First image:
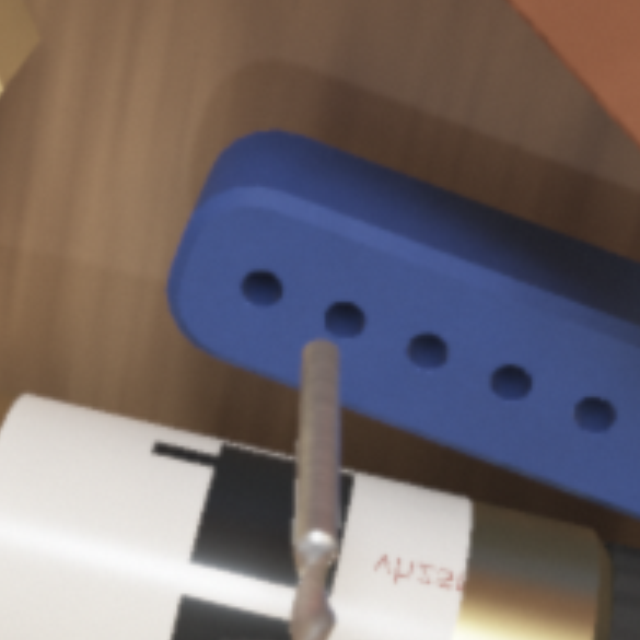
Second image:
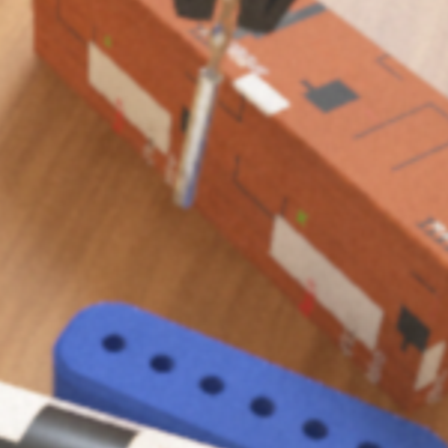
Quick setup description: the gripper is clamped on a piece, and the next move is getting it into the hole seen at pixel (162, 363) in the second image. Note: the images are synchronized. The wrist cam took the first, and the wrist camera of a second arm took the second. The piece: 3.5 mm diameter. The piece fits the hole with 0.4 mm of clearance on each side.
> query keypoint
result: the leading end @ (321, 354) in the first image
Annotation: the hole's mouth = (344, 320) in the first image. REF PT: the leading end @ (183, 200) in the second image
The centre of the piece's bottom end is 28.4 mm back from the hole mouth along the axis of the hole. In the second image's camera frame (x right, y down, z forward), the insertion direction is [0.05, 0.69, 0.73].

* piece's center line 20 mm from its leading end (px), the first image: (317, 488)
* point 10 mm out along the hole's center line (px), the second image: (165, 324)
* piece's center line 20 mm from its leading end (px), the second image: (202, 113)
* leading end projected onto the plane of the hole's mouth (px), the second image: (173, 318)
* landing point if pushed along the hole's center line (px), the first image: (351, 227)
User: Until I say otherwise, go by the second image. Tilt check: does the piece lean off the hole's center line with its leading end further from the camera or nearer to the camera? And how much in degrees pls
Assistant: 6 degrees further
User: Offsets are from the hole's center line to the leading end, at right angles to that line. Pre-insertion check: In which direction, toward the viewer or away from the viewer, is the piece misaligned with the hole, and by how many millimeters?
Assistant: Away from the viewer, 10.6 mm
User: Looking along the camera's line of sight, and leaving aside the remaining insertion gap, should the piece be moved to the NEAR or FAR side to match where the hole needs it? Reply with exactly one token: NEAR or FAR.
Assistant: NEAR
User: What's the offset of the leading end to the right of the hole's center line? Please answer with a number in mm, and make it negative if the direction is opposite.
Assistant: +1.2
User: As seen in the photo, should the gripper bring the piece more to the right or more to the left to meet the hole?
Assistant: It should bring it more to the left.
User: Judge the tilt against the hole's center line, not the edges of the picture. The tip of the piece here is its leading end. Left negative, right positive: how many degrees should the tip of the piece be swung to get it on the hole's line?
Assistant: 5°
